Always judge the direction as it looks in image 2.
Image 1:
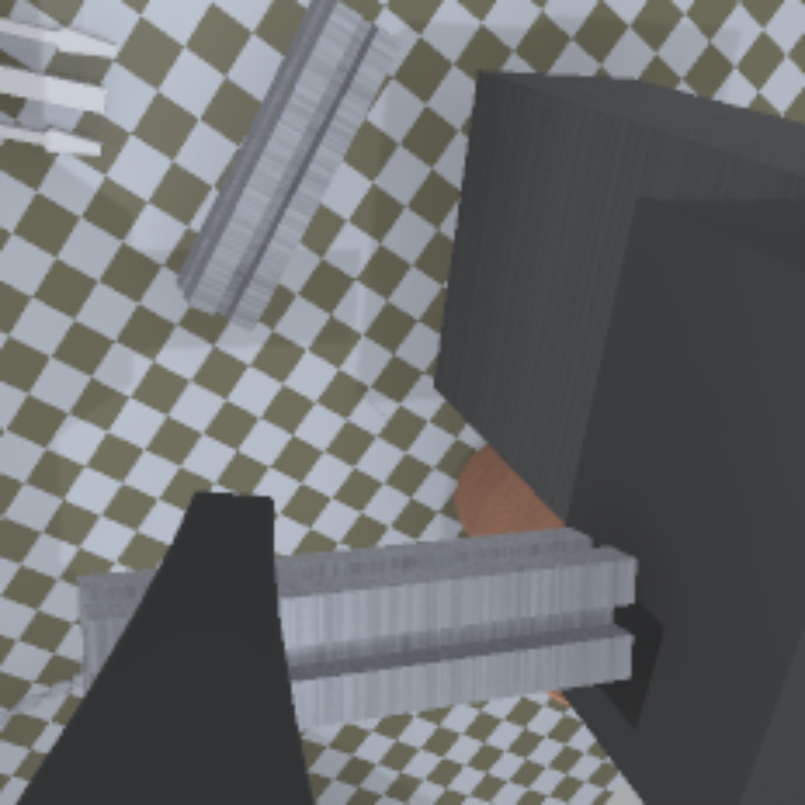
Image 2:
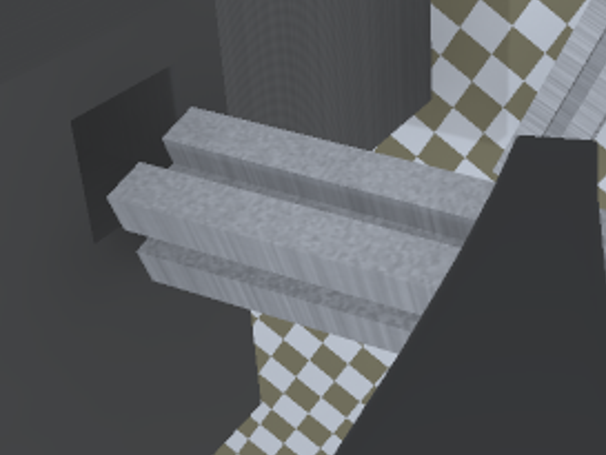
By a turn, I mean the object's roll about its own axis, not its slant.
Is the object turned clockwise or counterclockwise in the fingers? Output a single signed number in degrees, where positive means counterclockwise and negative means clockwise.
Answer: +17
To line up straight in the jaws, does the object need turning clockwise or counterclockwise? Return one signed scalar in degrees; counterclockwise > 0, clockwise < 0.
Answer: -17
